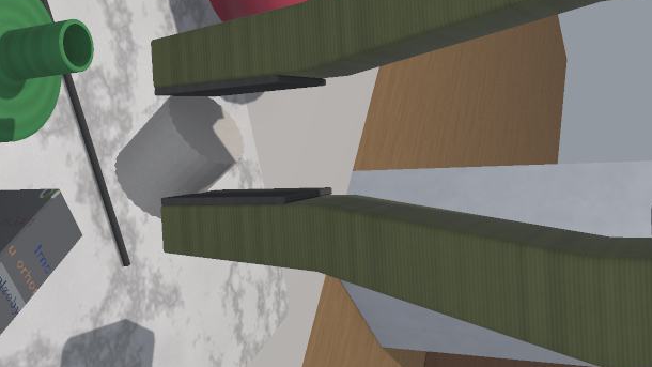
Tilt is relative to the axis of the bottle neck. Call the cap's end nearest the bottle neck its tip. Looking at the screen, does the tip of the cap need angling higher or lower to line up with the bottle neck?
Higher
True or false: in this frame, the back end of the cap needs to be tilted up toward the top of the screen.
False
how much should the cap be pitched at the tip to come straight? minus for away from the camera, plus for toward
+8°
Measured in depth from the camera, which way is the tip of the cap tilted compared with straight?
Away from the camera
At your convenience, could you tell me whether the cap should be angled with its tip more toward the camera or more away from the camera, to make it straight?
Toward
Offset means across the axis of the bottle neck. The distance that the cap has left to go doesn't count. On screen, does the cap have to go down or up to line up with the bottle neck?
Up
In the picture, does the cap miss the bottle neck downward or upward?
It misses downward in the picture.
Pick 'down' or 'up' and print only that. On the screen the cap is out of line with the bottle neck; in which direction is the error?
down
